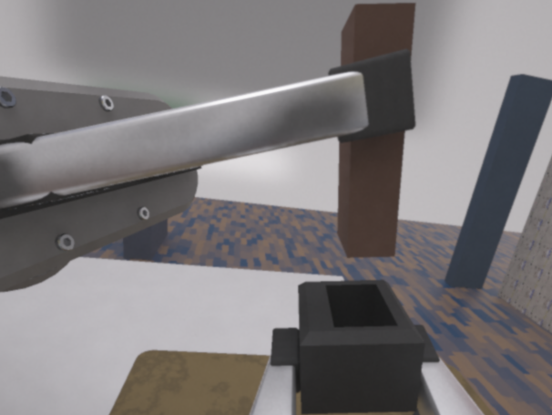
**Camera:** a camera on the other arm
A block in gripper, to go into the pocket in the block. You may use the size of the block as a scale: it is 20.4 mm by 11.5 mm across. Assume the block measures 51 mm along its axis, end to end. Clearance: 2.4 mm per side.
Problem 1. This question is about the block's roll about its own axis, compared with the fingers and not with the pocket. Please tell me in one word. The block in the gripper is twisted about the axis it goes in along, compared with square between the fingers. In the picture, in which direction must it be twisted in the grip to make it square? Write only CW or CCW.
CW

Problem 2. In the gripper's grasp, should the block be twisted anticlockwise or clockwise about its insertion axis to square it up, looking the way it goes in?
Clockwise

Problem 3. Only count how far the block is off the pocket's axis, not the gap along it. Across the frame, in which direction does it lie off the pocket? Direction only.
right
